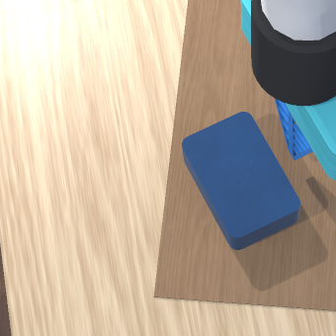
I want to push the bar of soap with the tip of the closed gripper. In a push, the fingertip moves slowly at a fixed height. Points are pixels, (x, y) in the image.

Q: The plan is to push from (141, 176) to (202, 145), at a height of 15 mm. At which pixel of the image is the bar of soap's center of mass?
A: (240, 180)

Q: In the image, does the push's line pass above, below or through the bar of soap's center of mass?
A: Above it

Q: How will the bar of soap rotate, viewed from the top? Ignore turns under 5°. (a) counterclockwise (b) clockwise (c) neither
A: b
